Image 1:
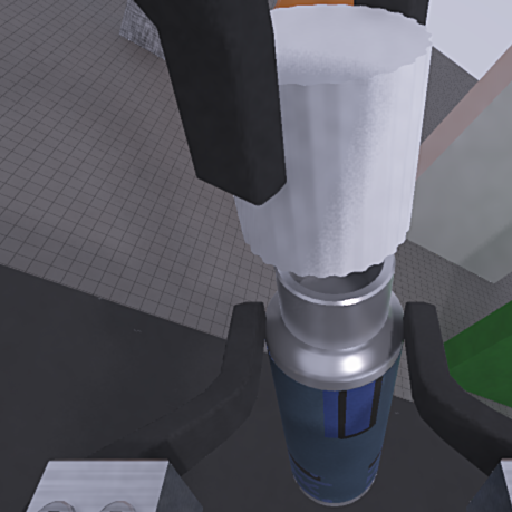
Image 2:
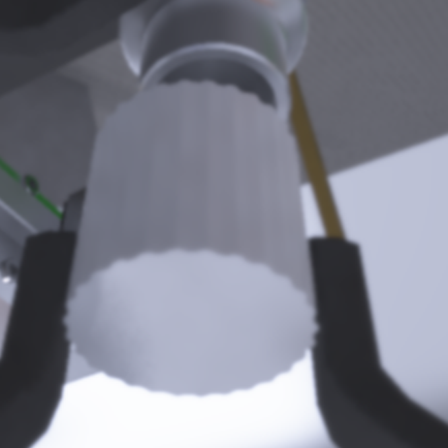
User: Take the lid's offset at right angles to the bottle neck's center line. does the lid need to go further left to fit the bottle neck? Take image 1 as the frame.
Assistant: no
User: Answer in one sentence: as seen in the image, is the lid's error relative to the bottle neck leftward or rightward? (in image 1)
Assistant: Its error is leftward.
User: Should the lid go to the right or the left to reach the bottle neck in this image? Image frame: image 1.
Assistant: The right
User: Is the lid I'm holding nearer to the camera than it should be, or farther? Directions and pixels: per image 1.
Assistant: It's nearer than it should be.
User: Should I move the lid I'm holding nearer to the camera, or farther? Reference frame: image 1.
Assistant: I should move it farther.
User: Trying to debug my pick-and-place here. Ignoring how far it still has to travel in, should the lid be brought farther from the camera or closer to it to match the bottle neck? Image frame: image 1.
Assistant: Farther
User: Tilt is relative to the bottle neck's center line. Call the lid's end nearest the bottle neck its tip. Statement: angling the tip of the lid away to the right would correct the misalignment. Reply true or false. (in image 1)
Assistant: false
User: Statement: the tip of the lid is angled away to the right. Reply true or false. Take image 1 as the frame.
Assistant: true
